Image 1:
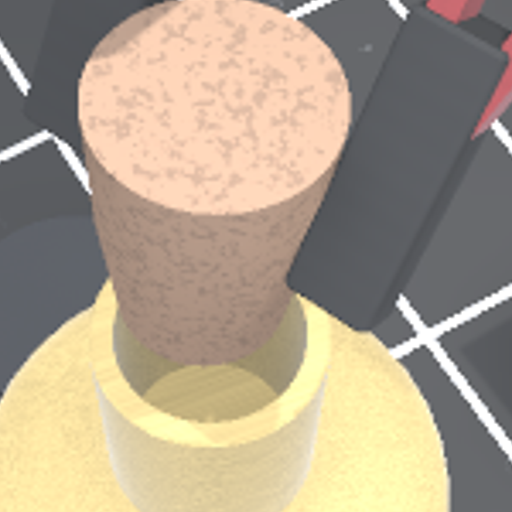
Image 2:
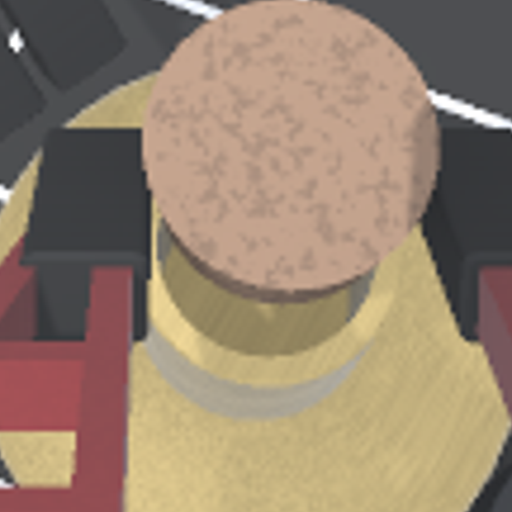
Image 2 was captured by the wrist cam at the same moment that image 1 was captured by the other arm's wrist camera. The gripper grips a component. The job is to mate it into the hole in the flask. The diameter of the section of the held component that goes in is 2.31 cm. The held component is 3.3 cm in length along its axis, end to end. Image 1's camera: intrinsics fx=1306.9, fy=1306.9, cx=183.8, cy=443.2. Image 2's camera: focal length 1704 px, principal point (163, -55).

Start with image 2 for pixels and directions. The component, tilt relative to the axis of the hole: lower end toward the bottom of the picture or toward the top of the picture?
Up
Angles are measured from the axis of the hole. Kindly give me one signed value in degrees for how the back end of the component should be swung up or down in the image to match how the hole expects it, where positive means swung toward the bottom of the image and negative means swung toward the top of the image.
-3°
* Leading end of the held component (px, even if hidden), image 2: (273, 206)
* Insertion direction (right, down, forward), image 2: [0.01, 0.37, 0.93]
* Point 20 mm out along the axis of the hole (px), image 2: (277, 202)
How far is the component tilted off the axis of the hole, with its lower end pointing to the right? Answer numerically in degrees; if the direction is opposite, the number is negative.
1
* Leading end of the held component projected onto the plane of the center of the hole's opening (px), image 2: (267, 232)
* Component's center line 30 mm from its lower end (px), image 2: (288, 146)
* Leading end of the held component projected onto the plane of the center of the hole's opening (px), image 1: (203, 340)
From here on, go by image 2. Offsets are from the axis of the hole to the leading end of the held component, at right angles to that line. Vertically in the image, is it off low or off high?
High
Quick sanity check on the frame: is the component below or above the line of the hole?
Above
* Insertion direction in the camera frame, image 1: [0.02, 0.38, 0.92]
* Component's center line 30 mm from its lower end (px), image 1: (213, 119)
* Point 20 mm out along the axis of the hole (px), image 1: (209, 247)
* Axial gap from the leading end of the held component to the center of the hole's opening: 12.4 mm
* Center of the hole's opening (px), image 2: (267, 244)
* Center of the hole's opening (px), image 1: (209, 333)
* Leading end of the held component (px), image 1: (202, 290)
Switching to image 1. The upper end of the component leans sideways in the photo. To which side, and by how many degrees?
Right, 3°
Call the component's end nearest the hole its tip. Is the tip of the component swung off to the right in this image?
No.
